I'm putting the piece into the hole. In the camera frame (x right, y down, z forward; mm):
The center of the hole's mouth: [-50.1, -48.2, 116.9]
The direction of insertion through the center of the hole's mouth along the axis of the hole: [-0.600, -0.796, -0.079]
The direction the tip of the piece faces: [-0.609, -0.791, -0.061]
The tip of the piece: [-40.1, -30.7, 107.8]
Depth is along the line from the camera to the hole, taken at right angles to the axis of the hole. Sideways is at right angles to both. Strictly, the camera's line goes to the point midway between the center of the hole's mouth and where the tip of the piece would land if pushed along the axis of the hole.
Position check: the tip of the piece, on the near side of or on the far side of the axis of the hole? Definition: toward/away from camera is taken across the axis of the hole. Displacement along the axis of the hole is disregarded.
near side

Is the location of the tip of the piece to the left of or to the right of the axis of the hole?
left

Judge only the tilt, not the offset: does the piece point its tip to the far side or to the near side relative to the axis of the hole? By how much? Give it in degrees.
far side, 1°
